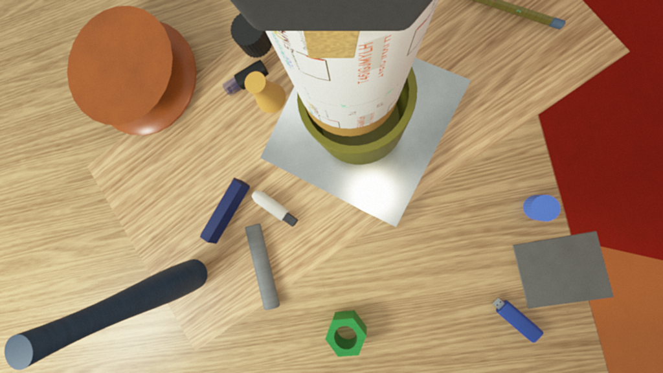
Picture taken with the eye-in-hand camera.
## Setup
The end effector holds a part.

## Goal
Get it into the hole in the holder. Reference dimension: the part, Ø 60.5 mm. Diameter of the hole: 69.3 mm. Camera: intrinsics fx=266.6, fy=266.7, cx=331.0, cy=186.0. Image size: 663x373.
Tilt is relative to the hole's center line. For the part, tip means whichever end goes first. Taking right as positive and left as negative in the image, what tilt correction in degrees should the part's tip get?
4°
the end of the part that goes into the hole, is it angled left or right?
left
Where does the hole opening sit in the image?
(355, 93)
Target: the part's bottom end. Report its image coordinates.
(350, 90)
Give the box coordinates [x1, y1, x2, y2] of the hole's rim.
[304, 42, 408, 145]
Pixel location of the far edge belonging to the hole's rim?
(345, 43)
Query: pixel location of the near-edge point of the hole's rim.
(364, 144)
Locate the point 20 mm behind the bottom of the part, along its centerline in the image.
(349, 75)
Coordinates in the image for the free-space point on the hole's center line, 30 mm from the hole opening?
(351, 73)
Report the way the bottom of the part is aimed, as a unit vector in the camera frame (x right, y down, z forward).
[0.09, 0.06, 0.99]
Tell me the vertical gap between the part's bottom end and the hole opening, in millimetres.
6.5
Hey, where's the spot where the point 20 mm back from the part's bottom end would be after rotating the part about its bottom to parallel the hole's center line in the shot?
(347, 76)
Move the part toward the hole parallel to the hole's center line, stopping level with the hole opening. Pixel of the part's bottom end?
(350, 94)
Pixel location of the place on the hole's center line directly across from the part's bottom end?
(354, 89)
